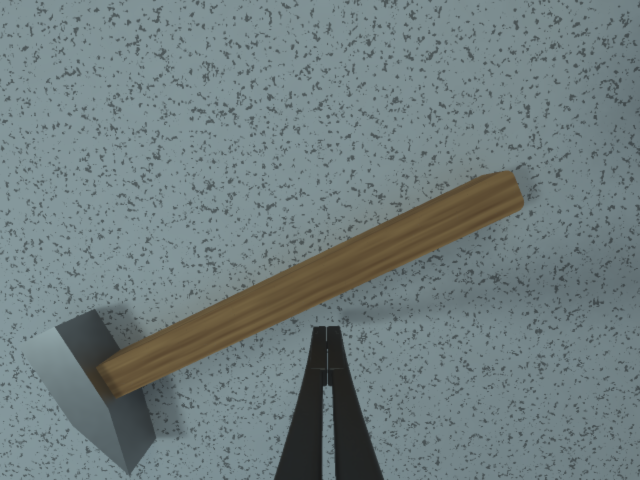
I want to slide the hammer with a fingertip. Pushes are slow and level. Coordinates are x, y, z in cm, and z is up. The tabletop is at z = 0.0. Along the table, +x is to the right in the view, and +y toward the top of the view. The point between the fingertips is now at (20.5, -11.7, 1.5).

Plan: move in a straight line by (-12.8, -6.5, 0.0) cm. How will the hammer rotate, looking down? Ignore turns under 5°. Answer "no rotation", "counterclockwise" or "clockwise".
clockwise

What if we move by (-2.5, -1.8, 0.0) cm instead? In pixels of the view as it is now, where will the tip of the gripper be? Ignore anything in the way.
(280, 363)

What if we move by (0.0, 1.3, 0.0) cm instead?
(326, 309)

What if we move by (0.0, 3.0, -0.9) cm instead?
(326, 274)

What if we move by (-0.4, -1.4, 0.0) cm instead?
(319, 356)
